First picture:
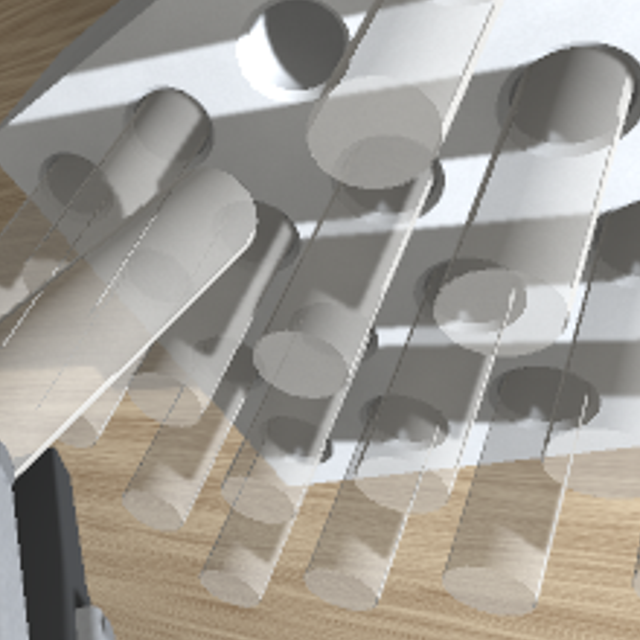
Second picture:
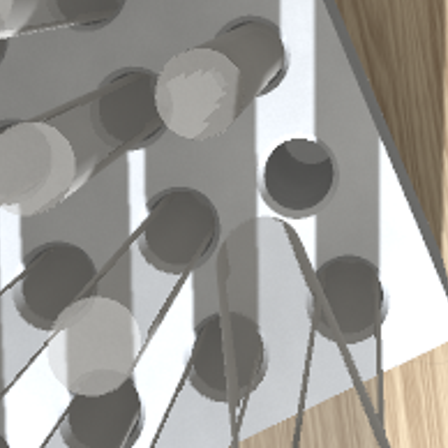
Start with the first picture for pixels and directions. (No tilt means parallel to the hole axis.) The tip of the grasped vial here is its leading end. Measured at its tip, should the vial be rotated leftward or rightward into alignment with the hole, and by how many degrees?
Leftward, 10°
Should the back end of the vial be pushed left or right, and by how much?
Right, 10°
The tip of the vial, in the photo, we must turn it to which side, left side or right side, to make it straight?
left
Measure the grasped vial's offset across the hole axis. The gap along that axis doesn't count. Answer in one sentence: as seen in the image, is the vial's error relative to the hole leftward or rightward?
Its error is rightward.
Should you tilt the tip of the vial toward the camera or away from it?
toward
